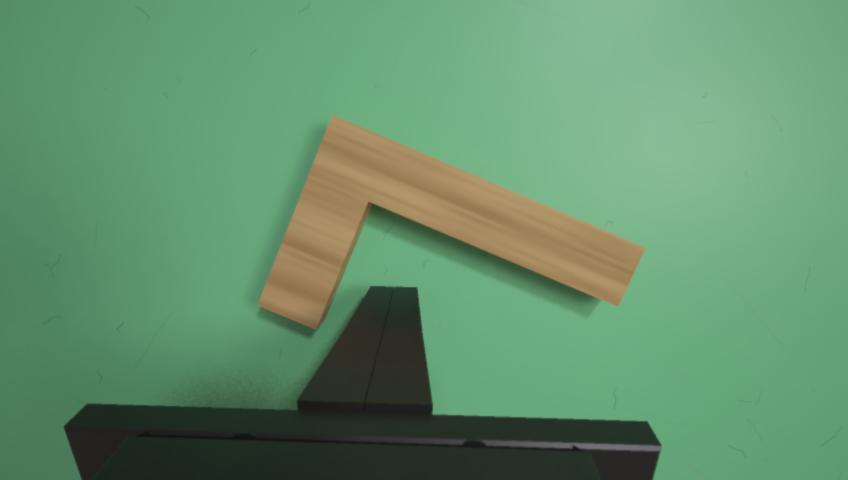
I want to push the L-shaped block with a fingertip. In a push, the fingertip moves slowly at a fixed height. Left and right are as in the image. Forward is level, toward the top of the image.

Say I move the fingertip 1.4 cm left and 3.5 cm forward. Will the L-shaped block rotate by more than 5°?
Yes.
